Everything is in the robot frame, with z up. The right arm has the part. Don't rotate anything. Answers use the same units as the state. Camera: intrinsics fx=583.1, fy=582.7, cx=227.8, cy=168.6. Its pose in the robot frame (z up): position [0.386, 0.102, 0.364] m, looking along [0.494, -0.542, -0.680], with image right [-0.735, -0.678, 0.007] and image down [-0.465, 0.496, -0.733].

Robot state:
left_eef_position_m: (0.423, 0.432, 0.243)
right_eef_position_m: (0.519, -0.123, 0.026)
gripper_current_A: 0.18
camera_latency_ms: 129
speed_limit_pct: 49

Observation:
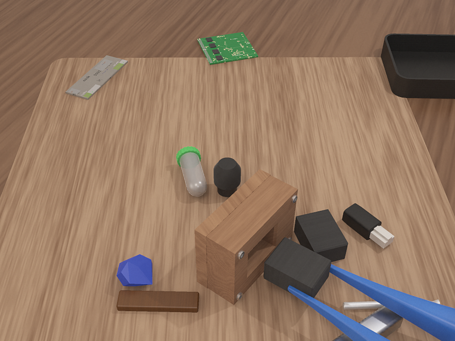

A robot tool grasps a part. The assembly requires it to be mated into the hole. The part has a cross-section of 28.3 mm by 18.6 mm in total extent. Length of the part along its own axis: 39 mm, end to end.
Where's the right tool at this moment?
(0.519, -0.123, 0.026)
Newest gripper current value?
0.18 A
